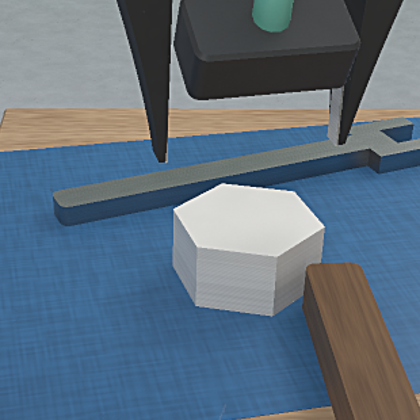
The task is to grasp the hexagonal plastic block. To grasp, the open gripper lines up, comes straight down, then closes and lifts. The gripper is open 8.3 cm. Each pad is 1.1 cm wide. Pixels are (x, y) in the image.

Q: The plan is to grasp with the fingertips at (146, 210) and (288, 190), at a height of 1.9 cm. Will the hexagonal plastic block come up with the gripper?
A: No
